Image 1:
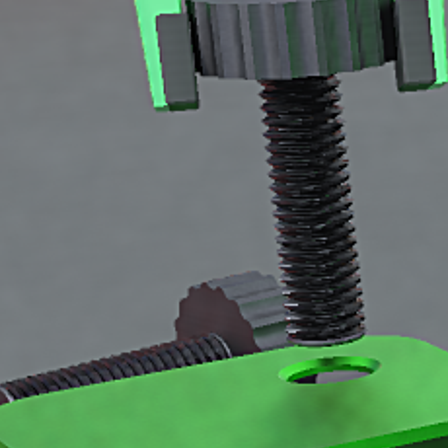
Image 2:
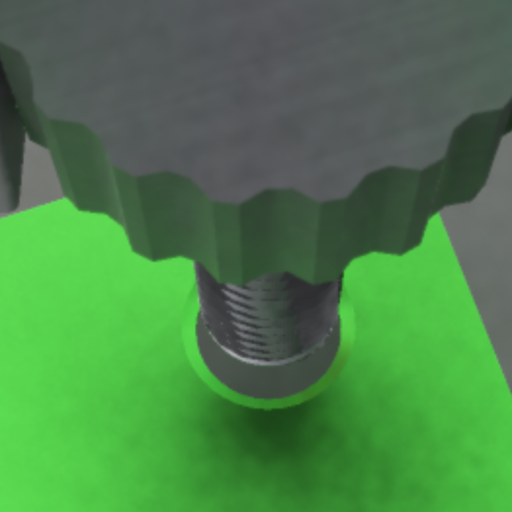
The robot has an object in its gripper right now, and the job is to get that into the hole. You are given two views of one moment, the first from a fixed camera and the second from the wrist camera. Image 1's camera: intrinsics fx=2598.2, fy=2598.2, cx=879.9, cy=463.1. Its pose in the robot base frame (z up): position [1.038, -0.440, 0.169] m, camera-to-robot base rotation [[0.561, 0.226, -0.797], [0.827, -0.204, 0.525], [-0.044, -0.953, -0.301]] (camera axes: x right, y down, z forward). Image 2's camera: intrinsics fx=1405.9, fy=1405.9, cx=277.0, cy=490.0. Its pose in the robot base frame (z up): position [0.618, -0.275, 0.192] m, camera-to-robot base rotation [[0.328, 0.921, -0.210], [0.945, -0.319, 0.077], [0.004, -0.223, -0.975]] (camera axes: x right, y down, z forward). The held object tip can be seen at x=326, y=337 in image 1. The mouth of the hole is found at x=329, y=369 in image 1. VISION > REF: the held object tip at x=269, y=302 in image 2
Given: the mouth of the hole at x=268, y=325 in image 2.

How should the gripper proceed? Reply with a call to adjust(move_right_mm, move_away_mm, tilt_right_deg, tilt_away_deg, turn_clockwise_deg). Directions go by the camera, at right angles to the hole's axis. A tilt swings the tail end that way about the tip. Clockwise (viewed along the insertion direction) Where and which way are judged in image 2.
adjust(-0.1, -0.4, 0, 0, 0)
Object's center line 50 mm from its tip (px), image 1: x=299, y=83
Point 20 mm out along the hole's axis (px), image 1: x=318, y=270
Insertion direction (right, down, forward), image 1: [0.04, 0.95, 0.30]
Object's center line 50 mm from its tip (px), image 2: x=270, y=70
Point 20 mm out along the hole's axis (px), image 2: x=268, y=259
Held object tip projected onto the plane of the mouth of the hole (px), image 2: x=269, y=321
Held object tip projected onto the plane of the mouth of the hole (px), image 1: x=330, y=369
